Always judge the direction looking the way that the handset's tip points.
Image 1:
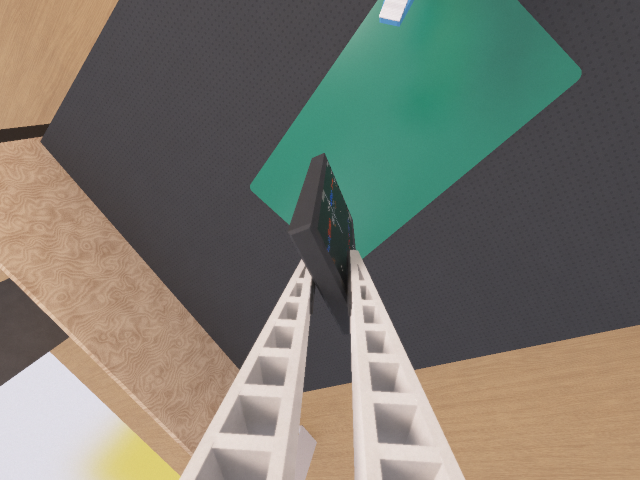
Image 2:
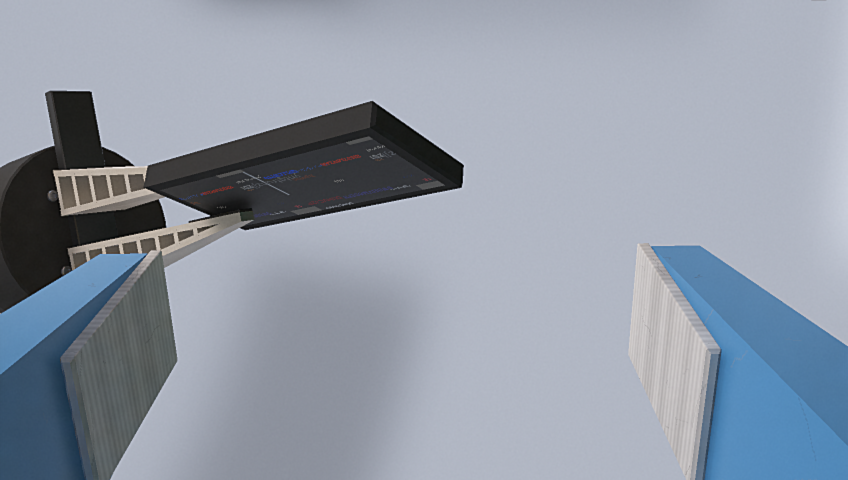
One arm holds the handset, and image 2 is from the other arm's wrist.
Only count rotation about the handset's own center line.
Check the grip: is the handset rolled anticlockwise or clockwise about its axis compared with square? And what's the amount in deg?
anticlockwise, 24°

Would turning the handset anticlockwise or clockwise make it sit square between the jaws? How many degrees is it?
clockwise, 24°
